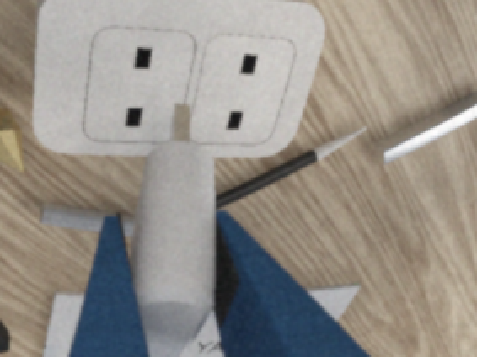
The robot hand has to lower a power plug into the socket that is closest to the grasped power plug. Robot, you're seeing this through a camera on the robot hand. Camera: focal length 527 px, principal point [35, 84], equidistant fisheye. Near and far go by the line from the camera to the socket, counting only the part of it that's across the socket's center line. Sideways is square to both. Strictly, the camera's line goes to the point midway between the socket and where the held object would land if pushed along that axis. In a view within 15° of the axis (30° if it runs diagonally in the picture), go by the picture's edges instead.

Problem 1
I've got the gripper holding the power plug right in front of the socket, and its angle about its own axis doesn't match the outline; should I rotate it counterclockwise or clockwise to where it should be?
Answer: Rotate it 3° clockwise.
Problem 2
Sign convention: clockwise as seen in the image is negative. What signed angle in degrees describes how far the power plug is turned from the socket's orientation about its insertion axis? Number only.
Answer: 3
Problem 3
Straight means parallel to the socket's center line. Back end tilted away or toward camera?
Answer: away
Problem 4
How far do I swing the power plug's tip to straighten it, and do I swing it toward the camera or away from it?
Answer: 7°, away from the camera
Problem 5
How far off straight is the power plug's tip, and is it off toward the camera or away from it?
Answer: 7°, toward the camera
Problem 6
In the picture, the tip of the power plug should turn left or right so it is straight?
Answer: left
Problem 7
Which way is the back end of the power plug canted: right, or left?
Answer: It's canted left.
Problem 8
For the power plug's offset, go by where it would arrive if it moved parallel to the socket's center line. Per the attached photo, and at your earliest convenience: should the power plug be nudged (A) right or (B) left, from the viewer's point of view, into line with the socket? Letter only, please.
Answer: B
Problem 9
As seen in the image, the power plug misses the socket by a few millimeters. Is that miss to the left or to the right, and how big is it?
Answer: To the right, 4 mm
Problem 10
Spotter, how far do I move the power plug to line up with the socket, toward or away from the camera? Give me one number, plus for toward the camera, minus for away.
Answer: -2 mm
